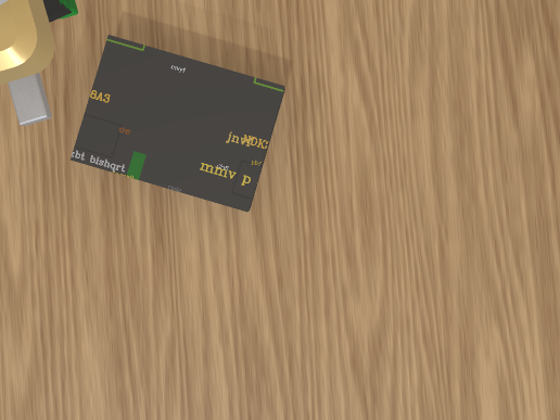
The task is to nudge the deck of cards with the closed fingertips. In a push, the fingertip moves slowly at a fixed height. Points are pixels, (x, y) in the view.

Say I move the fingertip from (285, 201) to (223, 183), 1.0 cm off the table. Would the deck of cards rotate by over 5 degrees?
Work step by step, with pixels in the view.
In the view, it goes mostly left.
The center of mass is at (180, 124).
The push's line passes below the center of mass.
Pushing left, below the center of mass, turns it clockwise.
Answer: Yes
